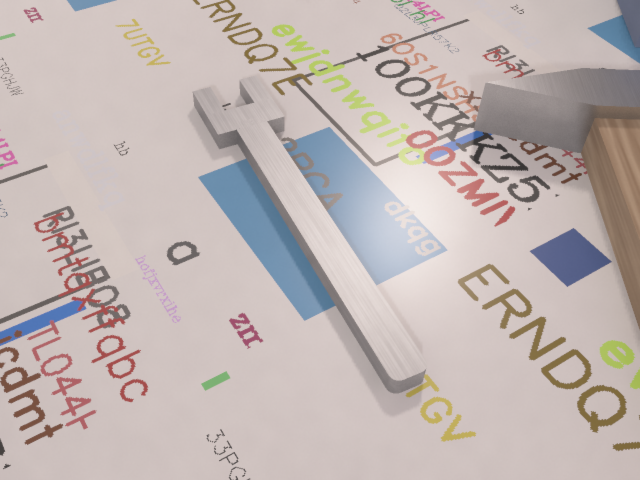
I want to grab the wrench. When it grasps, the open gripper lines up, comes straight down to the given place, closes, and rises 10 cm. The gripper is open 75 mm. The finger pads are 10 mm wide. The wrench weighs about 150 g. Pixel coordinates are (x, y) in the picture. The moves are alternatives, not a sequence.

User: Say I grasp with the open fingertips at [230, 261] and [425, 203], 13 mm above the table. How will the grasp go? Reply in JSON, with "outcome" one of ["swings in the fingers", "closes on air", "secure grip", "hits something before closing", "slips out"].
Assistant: {"outcome": "closes on air"}

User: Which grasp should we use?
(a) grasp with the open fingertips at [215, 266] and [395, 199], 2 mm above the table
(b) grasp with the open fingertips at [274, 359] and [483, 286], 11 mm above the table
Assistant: (a)

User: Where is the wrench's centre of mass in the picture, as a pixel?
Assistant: [294, 199]

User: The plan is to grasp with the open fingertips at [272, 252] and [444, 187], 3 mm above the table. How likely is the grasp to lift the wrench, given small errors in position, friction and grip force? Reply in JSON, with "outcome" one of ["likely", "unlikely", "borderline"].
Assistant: {"outcome": "likely"}

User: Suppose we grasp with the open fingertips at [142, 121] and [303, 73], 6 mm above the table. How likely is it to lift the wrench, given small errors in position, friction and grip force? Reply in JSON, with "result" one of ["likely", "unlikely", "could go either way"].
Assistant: {"result": "could go either way"}
